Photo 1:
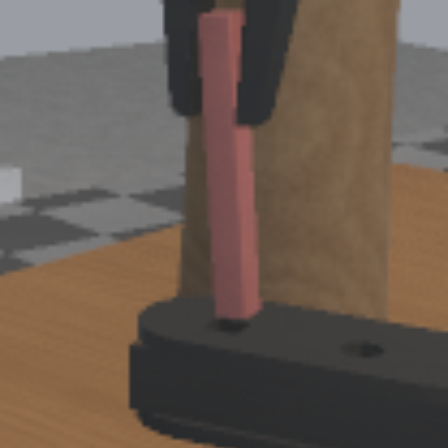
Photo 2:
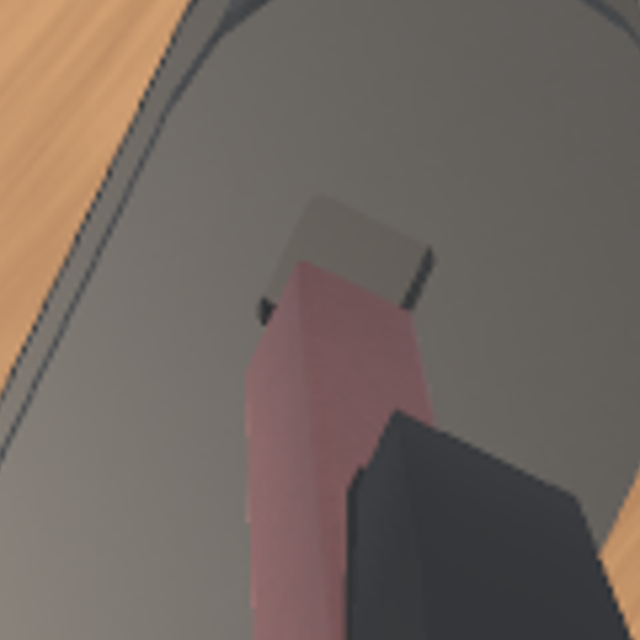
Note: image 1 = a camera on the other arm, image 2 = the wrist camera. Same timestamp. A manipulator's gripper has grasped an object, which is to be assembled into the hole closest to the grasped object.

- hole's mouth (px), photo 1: [226, 325]
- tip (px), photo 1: [237, 312]
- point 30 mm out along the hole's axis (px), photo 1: [231, 181]
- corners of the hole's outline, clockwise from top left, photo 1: [200, 328], [217, 317], [252, 323], [236, 334]
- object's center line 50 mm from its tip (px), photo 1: [224, 64]
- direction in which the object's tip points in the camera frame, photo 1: [0.05, 0.97, 0.24]
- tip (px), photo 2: [329, 348]
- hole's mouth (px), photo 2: [346, 285]
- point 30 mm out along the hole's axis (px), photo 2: [351, 550]
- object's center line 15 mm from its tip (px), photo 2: [341, 449]
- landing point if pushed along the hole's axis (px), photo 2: [329, 325]
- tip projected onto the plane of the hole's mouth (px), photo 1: [237, 327]
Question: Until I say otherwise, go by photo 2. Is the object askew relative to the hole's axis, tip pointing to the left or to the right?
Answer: left
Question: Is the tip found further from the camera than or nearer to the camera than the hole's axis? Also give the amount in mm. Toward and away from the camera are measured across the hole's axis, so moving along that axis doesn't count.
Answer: further, 2.1 mm
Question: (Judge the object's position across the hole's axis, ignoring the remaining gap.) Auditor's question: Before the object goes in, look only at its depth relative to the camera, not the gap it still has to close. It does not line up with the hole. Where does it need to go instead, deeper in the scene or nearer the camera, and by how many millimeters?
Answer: Nearer the camera, 2.1 mm
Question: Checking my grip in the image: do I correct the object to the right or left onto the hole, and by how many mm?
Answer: Right, 1.0 mm
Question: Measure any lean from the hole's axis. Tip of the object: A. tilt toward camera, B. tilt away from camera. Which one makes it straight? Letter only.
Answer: A
